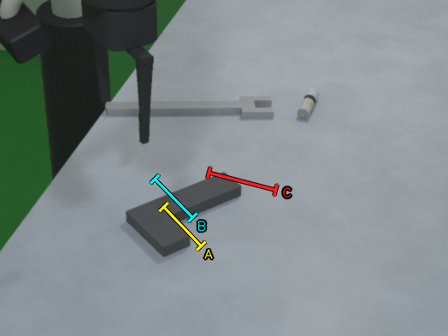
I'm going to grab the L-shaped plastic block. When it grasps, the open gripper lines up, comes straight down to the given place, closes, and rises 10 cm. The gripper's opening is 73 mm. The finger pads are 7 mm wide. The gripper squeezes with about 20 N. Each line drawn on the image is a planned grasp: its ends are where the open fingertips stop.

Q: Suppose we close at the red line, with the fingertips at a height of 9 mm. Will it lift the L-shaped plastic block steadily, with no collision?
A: No.
